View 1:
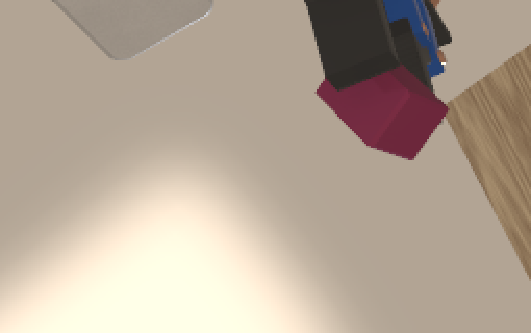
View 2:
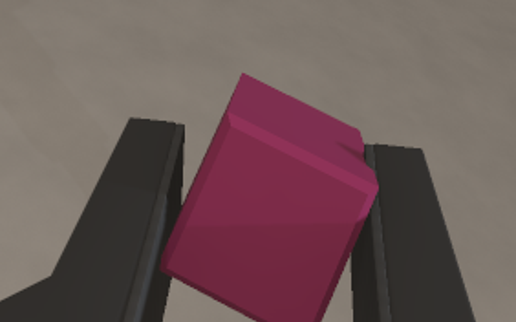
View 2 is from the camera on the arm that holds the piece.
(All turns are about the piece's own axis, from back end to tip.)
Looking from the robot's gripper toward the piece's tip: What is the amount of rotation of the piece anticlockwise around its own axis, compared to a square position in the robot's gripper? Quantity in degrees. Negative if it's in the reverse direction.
-20
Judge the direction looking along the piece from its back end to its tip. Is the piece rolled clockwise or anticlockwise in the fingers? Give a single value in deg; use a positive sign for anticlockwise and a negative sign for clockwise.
-20
